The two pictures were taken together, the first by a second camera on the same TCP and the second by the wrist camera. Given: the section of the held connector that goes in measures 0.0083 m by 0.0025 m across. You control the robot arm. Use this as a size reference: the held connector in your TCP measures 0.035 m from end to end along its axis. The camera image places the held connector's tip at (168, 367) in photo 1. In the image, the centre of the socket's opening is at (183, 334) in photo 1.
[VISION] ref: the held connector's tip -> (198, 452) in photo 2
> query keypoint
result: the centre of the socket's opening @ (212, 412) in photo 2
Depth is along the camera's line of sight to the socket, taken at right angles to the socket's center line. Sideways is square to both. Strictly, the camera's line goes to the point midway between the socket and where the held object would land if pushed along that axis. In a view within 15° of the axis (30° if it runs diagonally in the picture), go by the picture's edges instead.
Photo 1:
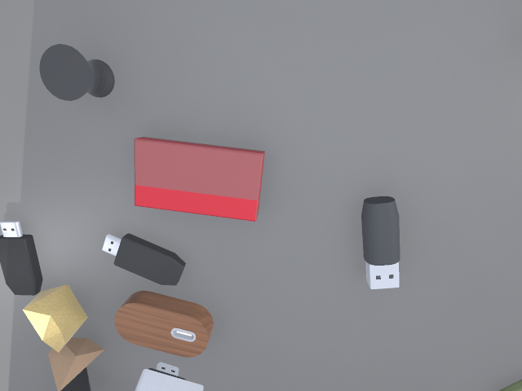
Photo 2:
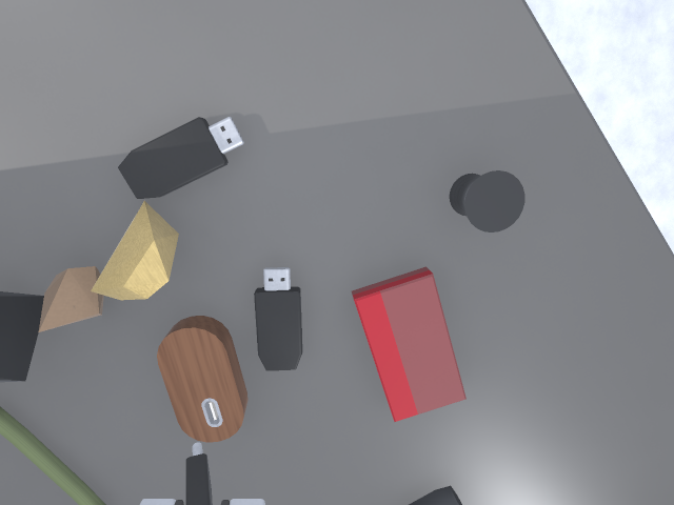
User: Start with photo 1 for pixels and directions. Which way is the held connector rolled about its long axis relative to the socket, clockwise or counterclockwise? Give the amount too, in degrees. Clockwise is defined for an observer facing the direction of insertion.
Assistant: 10.7 deg clockwise
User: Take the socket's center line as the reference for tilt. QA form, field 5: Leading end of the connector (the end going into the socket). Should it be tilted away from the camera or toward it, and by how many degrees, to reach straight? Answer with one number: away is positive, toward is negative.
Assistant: -15.4°
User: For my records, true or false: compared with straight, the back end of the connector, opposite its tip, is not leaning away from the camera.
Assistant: True
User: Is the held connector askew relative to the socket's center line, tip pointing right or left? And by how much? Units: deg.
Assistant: 7.4 deg left
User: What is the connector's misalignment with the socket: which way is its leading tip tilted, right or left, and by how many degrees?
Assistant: Left, 7.4 degrees
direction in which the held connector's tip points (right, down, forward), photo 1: [-0.15, -0.09, 0.99]
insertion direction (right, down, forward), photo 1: [0.08, -0.27, 0.96]
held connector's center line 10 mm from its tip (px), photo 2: (199, 483)
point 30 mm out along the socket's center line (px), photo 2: (185, 487)
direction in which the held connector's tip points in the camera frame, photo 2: [-0.33, -0.37, 0.87]
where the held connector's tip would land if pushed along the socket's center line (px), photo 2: (212, 413)
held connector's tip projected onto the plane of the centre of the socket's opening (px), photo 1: (183, 334)
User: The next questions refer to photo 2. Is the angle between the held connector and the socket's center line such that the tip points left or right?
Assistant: left
